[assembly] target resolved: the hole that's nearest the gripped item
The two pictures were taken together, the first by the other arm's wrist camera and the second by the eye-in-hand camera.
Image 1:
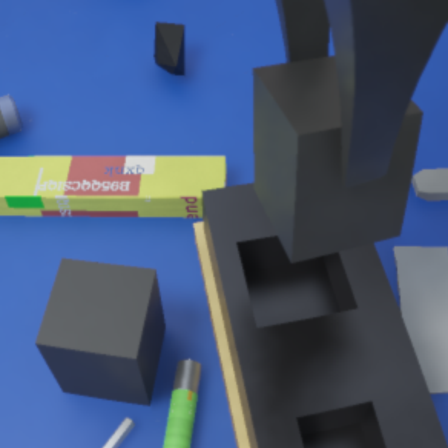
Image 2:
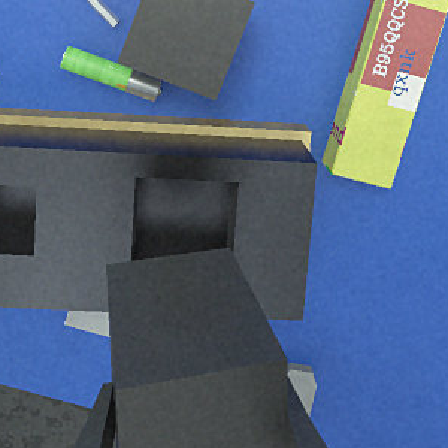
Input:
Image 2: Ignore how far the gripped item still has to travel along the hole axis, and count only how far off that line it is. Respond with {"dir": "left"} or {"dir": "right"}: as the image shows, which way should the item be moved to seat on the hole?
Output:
{"dir": "right"}

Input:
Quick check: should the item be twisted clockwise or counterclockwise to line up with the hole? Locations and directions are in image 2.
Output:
clockwise

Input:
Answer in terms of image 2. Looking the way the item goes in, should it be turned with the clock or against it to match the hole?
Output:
With it

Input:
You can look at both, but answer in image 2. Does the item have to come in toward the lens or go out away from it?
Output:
in

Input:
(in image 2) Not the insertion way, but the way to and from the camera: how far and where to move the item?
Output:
5.3 mm closer to the camera

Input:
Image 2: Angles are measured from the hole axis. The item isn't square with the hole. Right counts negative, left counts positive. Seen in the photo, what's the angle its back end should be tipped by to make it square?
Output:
10°
